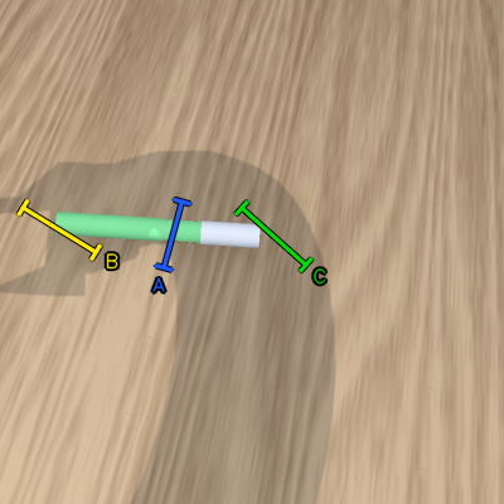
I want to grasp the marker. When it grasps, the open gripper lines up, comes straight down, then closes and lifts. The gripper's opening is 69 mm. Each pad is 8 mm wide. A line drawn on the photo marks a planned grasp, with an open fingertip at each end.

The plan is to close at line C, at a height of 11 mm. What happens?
A finger catches its edge, and pushes it aside.
